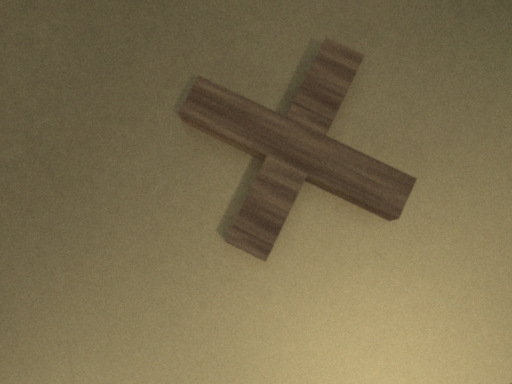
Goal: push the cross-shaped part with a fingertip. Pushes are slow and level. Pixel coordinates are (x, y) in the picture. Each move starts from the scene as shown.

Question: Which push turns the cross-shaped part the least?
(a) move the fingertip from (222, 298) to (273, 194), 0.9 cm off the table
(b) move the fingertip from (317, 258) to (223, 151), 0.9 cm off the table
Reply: (a)
